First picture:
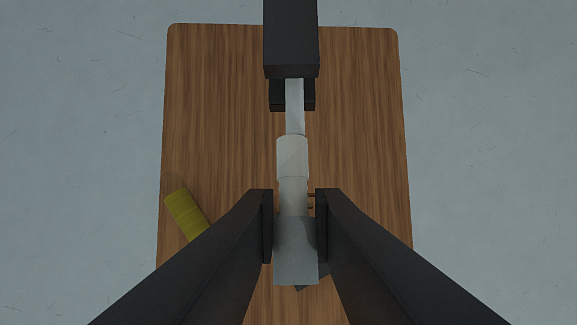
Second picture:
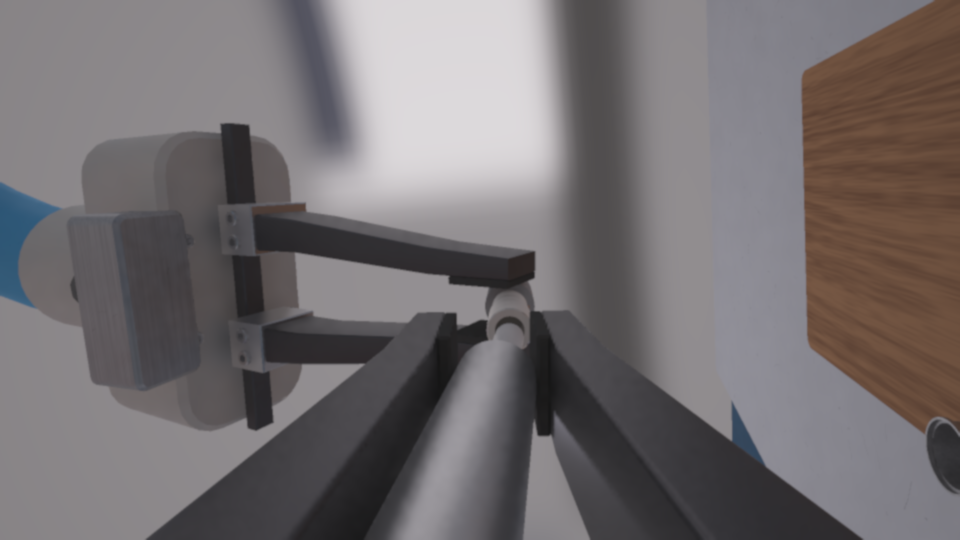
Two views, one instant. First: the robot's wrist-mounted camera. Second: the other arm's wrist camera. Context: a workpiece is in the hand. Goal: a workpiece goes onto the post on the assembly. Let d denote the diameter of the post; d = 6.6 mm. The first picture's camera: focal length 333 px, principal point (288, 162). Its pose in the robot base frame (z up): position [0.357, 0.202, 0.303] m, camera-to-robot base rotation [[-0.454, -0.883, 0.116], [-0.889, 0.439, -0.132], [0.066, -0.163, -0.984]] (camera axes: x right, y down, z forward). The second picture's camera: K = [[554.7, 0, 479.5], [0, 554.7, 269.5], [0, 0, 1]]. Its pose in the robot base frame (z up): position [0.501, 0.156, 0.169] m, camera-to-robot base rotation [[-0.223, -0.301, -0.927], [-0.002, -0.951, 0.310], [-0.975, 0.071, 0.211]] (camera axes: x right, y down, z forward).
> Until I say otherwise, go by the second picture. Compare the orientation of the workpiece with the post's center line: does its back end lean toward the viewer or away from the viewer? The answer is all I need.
Away

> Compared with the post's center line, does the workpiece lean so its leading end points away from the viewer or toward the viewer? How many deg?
Toward, 2°

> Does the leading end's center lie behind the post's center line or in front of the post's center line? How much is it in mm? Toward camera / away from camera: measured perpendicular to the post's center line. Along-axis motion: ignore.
In front, 1.2 mm

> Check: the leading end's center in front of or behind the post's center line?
In front

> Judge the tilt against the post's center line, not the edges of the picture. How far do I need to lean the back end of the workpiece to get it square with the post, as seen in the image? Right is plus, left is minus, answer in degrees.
4°
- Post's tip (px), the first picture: (295, 136)
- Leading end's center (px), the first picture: (291, 139)
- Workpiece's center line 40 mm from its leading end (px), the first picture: (295, 260)
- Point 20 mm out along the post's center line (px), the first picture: (296, 193)
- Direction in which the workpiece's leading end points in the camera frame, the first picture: [-0.02, -0.95, 0.31]
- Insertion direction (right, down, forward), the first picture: [-0.02, -0.97, 0.23]
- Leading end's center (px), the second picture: (509, 330)
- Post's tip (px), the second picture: (509, 337)
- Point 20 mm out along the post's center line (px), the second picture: (515, 317)
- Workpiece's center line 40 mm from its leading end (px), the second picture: (509, 298)
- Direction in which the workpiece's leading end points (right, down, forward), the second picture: [-0.05, 0.14, -0.99]
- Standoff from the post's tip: 1.2 mm
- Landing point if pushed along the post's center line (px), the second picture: (509, 332)
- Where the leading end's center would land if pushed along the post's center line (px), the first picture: (291, 136)
